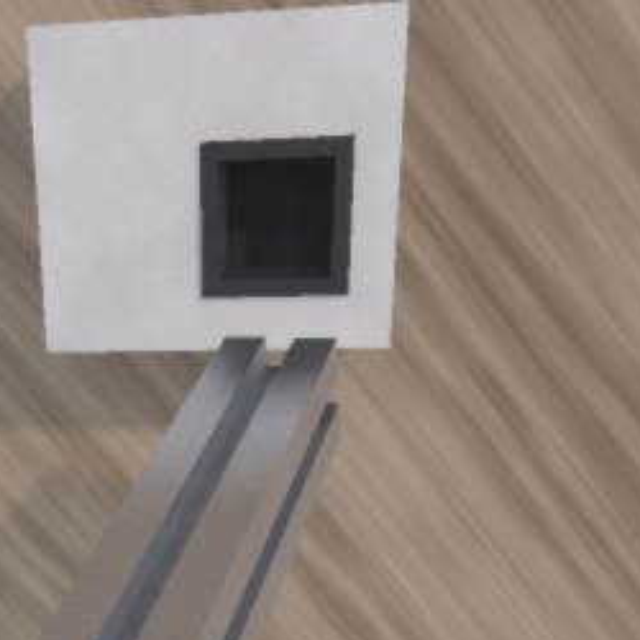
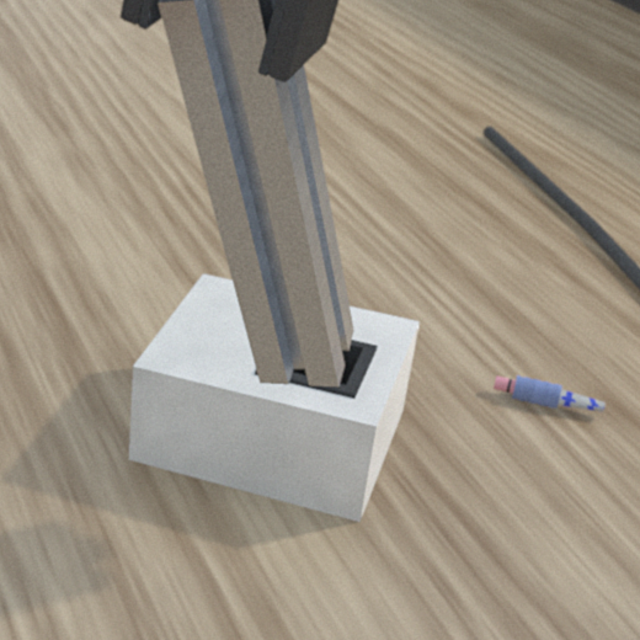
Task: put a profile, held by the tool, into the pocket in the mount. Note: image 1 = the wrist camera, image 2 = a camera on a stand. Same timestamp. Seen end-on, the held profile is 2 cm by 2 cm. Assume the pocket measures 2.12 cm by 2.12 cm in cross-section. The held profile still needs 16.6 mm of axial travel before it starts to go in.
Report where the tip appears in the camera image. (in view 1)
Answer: (283, 388)
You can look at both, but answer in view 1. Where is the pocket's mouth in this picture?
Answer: (275, 220)
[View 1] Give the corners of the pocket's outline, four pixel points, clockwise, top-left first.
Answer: (217, 160), (335, 155), (331, 277), (218, 280)
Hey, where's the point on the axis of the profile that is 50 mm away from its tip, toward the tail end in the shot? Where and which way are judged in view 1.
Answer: (203, 547)
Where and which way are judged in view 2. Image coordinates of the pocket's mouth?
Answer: (317, 357)
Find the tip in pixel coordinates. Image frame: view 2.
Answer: (307, 356)
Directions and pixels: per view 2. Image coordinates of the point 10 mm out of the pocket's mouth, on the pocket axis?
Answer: (321, 326)
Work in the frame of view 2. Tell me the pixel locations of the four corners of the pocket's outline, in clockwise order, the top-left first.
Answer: (290, 330), (363, 347), (346, 385), (269, 367)
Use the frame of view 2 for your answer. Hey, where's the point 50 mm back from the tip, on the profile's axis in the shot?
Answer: (271, 198)
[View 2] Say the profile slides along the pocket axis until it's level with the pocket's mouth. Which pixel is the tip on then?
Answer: (300, 410)
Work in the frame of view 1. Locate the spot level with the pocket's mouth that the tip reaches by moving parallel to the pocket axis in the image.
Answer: (286, 369)
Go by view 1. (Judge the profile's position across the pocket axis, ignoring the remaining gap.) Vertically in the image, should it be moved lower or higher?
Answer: Higher
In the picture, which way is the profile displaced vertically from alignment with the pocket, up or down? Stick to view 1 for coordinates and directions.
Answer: Down
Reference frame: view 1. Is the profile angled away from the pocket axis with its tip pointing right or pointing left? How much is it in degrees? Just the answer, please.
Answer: right, 11.0 deg
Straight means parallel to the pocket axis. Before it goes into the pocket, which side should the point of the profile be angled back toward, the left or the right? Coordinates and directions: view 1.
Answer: It should be angled back toward the left.
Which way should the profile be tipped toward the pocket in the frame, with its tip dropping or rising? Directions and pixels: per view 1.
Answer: dropping
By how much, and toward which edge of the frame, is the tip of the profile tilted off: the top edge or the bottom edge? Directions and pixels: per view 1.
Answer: 16.5° toward the top edge
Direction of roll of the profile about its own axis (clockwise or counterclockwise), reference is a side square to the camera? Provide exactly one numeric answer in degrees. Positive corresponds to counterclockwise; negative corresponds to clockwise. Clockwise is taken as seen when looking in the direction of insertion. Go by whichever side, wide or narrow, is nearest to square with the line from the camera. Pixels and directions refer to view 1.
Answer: 27.2
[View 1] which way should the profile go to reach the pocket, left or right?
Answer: left
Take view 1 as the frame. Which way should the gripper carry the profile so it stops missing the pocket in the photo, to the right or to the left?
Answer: It should carry it to the left.
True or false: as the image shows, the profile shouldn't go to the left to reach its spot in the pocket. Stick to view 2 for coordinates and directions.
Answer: True
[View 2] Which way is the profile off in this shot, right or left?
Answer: It's off to the left.
